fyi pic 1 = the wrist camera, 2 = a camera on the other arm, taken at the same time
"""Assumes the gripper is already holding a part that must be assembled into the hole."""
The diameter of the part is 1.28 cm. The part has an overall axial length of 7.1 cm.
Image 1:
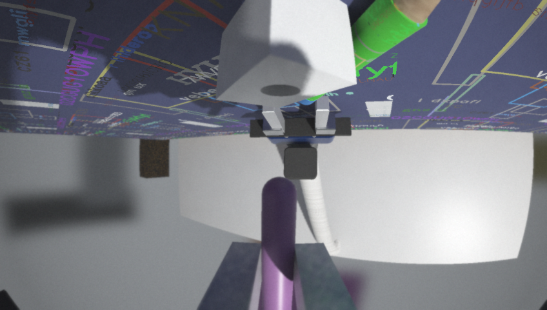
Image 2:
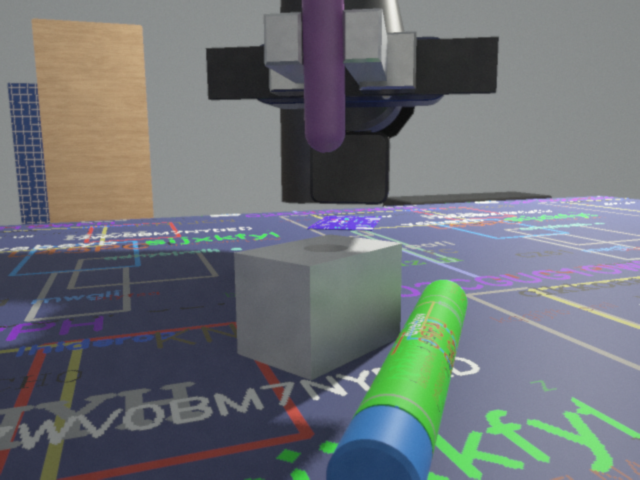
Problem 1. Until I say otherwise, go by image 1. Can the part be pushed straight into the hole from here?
Yes. It's lined up and straight, so guide it straight in.
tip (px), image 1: (279, 177)
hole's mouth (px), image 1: (280, 90)
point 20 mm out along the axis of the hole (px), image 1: (279, 145)
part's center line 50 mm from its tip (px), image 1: (277, 293)
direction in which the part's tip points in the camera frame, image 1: [0.02, -1.00, 0.01]
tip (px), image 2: (325, 152)
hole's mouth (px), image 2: (325, 248)
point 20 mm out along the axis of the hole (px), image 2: (325, 187)
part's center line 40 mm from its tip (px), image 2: (323, 21)
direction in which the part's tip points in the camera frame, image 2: [0.02, 0.99, 0.15]
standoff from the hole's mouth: 31.3 mm
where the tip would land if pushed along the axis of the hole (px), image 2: (326, 248)
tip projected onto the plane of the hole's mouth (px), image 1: (280, 91)
